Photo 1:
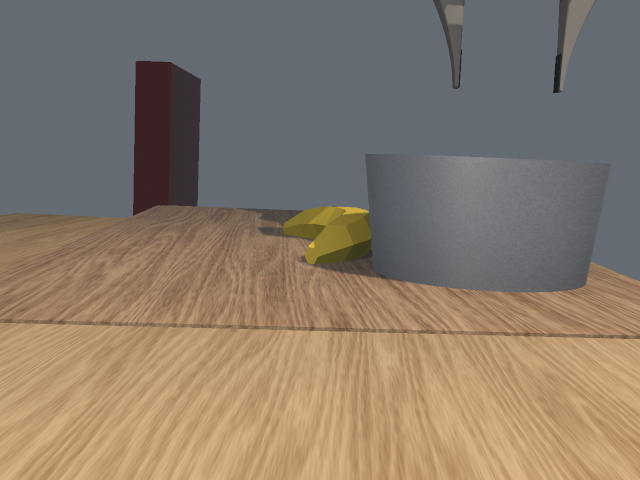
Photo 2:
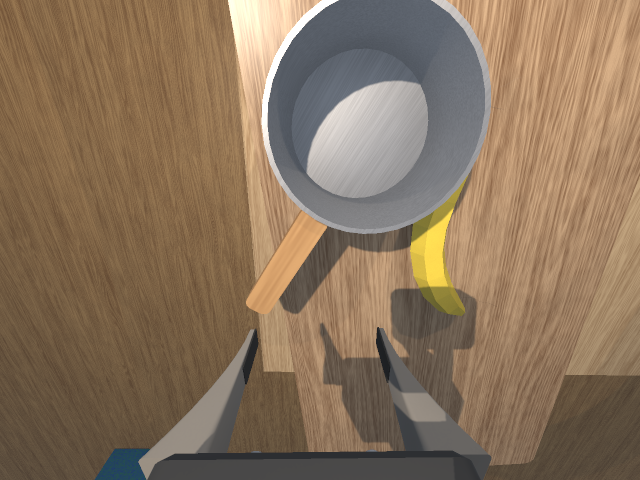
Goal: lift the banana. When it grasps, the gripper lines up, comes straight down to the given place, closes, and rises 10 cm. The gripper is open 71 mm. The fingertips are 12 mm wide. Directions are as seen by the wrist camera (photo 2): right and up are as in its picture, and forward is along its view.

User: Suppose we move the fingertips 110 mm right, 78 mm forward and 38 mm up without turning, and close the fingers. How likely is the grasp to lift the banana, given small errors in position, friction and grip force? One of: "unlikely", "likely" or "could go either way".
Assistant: unlikely

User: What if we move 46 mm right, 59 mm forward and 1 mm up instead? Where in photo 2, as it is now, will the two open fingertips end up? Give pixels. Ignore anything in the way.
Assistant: [330, 308] and [415, 307]

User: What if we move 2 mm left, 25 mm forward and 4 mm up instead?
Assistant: [263, 317] and [365, 316]

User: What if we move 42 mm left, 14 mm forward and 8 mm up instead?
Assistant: [198, 316] and [306, 314]

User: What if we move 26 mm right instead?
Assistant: [300, 336] and [419, 335]

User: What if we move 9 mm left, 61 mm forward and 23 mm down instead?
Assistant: [264, 336] and [349, 335]

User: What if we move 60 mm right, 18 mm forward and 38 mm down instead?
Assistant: [354, 383] and [460, 382]

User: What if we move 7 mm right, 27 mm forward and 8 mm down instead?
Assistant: [276, 333] and [377, 332]
